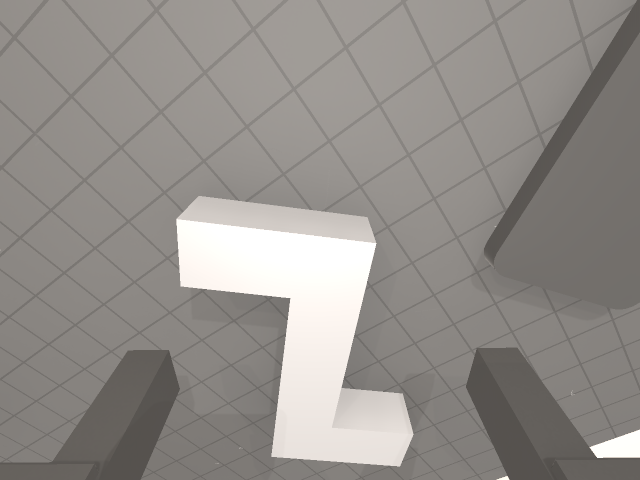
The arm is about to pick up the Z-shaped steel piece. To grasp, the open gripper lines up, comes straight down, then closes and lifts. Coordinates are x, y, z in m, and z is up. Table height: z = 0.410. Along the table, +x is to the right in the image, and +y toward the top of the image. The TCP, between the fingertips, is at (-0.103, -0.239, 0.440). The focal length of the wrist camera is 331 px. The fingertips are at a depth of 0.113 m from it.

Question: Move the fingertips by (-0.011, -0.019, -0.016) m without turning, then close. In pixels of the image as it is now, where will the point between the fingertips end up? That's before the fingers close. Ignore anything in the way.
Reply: (295, 369)

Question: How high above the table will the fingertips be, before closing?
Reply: 0.013 m

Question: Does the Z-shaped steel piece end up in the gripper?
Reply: Yes

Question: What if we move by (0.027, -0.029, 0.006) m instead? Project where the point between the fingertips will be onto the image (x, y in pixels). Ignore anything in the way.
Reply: (397, 436)
